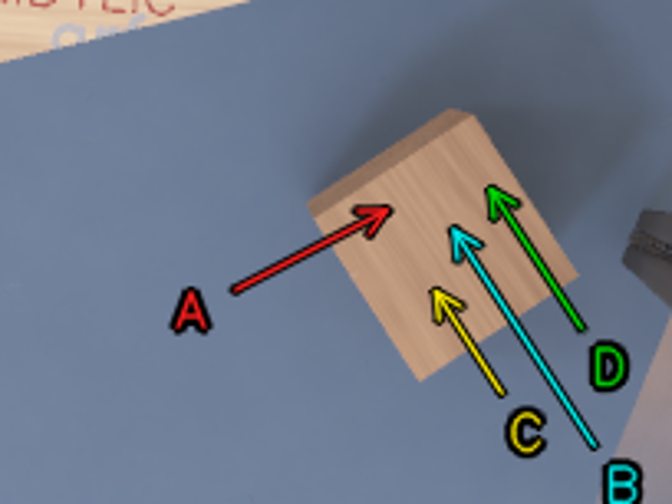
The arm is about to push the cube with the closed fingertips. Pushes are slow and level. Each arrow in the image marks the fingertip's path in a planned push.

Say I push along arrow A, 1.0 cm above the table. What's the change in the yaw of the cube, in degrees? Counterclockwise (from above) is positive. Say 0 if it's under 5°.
-28
